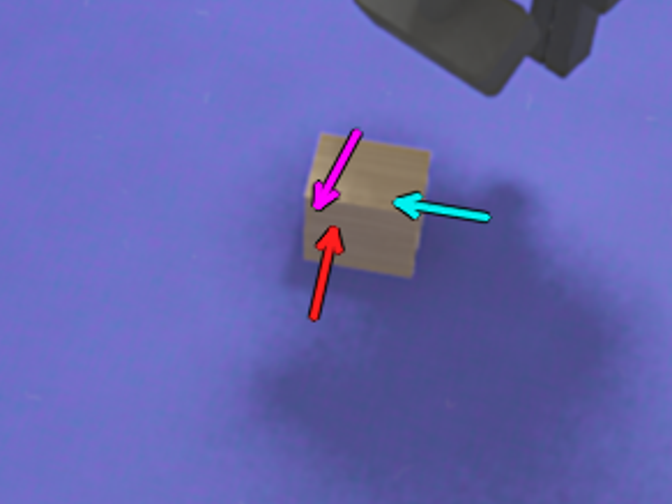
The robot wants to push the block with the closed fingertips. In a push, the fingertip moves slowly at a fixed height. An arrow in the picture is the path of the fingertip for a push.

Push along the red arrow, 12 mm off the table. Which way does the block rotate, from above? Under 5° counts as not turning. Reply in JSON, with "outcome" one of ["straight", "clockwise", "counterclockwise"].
{"outcome": "clockwise"}
